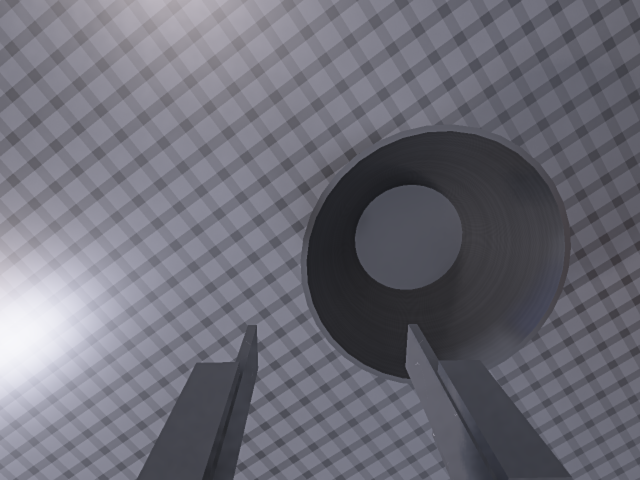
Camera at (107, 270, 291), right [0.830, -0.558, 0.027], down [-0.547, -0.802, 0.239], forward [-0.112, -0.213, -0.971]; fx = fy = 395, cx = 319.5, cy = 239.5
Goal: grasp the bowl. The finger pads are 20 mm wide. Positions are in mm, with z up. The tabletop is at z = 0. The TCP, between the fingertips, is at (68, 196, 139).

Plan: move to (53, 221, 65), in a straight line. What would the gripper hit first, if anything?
Nothing
